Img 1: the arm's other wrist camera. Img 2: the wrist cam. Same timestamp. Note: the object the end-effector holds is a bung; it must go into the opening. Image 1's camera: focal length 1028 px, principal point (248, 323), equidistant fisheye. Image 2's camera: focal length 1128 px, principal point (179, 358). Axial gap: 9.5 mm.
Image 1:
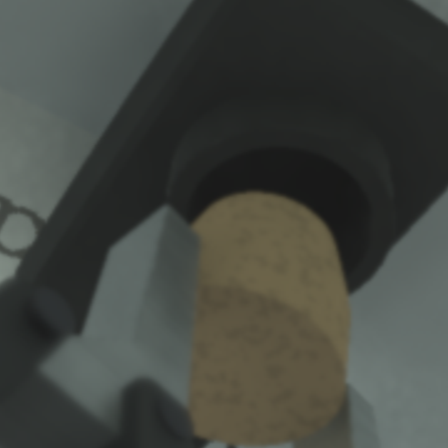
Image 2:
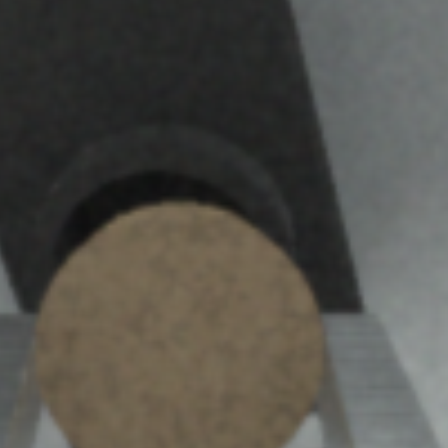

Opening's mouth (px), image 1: (279, 227)
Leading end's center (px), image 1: (264, 251)
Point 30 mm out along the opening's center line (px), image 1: (275, 359)
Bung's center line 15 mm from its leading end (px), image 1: (245, 321)
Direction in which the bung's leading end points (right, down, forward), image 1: [0.19, -0.69, 0.70]
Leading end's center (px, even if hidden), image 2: (179, 304)
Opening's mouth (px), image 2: (159, 278)
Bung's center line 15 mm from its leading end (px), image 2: (179, 333)
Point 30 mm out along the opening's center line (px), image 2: (139, 372)
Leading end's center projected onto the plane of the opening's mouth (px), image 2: (183, 279)
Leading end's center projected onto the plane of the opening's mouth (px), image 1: (266, 214)
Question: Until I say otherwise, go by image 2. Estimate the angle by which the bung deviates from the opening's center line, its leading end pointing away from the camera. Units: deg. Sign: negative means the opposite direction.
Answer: 9.0
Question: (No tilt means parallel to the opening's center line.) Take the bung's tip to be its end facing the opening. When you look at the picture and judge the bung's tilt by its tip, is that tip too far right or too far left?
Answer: The tip is too far left.
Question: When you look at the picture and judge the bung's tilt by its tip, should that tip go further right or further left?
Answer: The tip should go further right.
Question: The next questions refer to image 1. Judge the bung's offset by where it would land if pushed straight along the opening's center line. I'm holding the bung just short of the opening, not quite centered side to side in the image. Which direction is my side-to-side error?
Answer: Leftward.
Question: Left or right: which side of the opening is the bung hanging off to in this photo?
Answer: left
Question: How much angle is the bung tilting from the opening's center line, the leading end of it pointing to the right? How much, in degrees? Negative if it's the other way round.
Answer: 8.6
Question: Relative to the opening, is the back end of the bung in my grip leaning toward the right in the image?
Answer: No
